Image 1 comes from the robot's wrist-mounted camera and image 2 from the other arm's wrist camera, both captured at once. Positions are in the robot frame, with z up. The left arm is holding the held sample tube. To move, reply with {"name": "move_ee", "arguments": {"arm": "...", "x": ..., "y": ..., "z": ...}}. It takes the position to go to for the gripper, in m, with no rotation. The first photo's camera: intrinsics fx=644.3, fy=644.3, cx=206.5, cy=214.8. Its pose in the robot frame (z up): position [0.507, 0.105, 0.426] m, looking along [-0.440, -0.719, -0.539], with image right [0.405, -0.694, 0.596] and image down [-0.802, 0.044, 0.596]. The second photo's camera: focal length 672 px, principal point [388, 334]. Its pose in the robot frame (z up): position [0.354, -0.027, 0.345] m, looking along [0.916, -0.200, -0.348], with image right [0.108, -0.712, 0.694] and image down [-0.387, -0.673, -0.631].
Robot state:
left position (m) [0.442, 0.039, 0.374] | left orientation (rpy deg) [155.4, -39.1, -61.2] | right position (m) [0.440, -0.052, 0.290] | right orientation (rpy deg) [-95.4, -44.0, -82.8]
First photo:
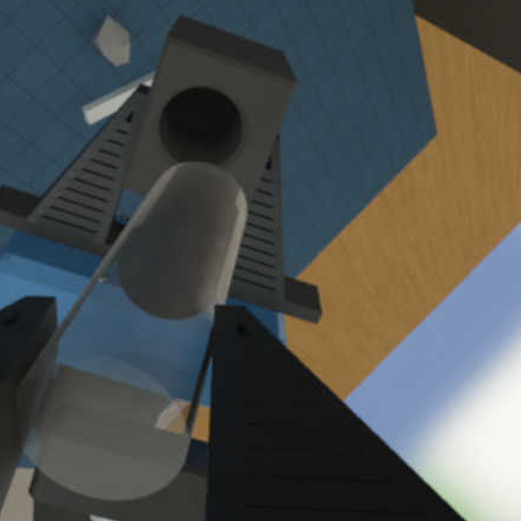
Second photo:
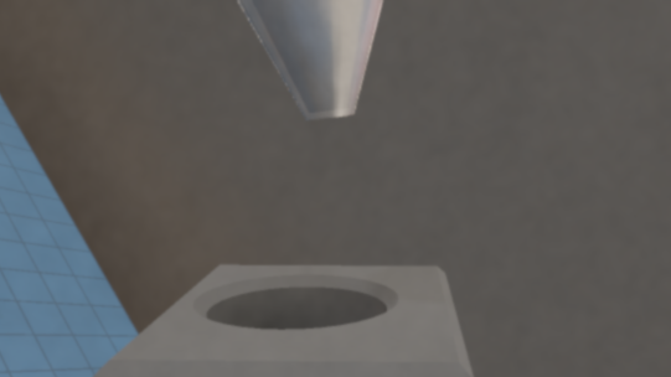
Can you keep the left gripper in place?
{"name": "move_ee", "arguments": {"arm": "left", "x": 0.442, "y": 0.039, "z": 0.374}}

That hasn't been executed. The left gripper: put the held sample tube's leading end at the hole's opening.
{"name": "move_ee", "arguments": {"arm": "left", "x": 0.445, "y": 0.026, "z": 0.352}}
